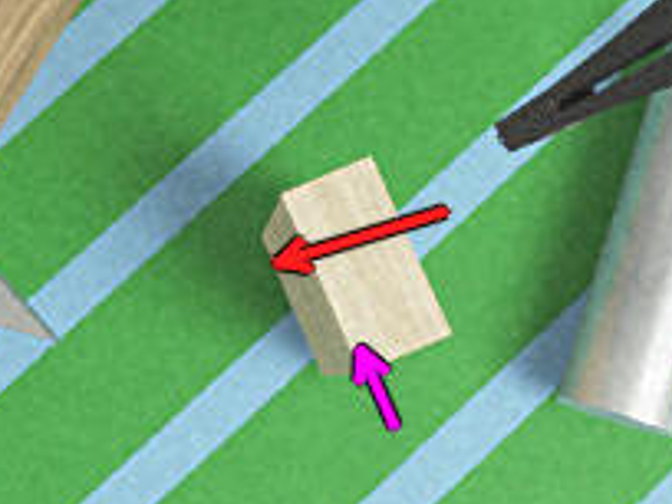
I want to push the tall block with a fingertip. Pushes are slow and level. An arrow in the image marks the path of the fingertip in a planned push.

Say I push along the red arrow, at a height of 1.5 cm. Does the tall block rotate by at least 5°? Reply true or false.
true
